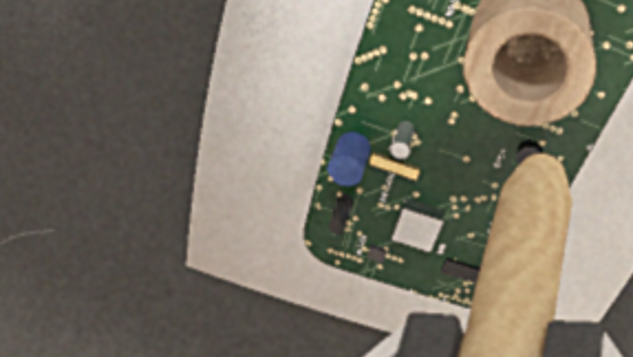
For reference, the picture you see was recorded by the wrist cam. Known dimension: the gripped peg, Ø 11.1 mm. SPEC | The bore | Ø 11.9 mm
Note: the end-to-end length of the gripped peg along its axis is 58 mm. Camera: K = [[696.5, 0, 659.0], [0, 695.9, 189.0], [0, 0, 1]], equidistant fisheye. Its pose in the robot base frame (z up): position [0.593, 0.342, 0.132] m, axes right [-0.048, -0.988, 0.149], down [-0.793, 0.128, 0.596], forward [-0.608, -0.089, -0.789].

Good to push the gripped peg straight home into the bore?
Not yet. Tilt the gripped peg's back end 9° right and 6° closer to the camera, pivoting on its tip. Move the gripped peg 2 mm left and 15 mm closer to the camera. Then guide it straight in.
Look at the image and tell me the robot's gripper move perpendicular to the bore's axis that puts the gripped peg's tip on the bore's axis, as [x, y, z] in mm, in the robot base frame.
[14.9, -0.1, 0.0]
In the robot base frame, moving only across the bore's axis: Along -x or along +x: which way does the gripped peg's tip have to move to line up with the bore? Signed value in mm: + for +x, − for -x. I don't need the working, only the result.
+15
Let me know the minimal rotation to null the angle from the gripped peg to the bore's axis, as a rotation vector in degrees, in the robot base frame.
[10, 4, 0]
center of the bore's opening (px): [529, 70]
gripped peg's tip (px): [542, 171]
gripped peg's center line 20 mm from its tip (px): [522, 264]
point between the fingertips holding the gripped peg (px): [506, 333]
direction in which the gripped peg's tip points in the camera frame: [0.02, -0.67, 0.74]
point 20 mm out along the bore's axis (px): [528, 138]
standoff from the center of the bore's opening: 7 mm
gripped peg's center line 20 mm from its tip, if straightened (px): [545, 255]
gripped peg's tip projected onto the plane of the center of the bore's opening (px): [542, 148]
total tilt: 11°
